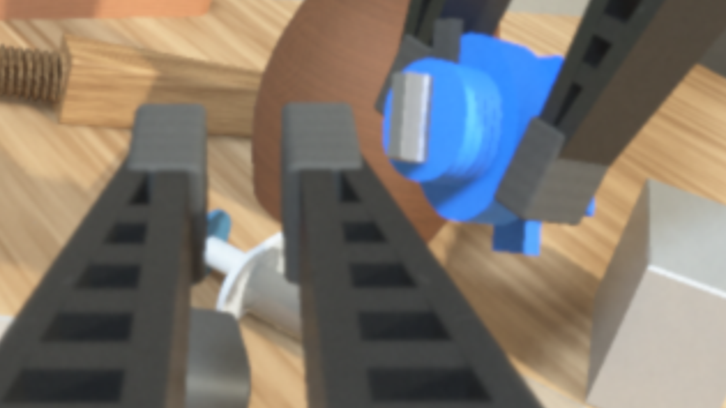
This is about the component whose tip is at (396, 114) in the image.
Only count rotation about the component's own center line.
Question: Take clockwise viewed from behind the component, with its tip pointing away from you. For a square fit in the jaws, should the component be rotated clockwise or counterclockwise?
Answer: Counterclockwise
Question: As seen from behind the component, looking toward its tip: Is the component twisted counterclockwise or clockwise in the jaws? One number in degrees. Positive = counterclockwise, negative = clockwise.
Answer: -28
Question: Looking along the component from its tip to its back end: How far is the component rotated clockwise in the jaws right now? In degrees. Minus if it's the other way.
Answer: -28
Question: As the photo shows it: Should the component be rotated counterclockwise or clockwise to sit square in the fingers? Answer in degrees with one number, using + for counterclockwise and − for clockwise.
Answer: -28
